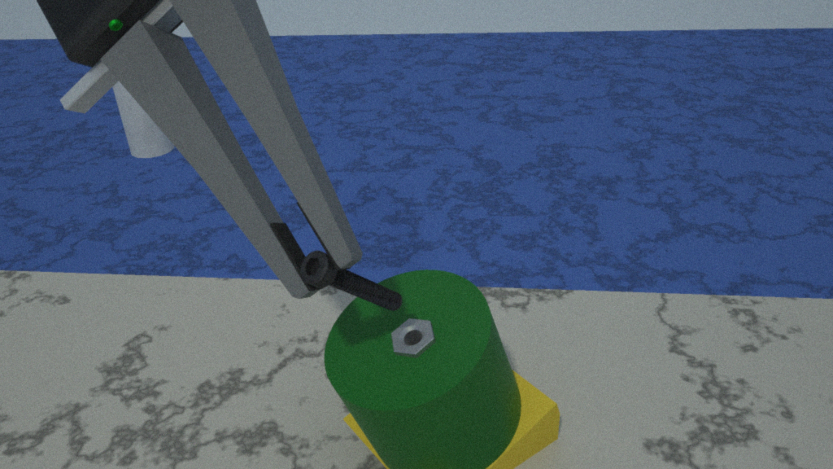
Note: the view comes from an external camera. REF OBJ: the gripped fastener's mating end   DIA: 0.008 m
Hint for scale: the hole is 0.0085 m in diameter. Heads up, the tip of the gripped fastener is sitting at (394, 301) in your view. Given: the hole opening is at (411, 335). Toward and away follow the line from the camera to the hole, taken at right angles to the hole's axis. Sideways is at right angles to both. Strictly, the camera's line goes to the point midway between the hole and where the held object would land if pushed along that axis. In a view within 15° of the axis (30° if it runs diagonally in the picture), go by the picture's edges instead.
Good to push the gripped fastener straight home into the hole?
No. Tilt the gripped fastener's rear end 23 degrees right and 17 degrees away from the camera, pivoting on its tip. Move the gripped fastener 1 mm away from the camera. Then push it straight in.
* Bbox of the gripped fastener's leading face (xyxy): [387, 292, 402, 310]
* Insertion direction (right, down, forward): [0.30, 0.71, 0.63]
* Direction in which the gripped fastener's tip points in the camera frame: [0.52, 0.31, 0.79]
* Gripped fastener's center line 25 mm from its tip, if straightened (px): (374, 260)
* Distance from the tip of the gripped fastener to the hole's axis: 1 mm
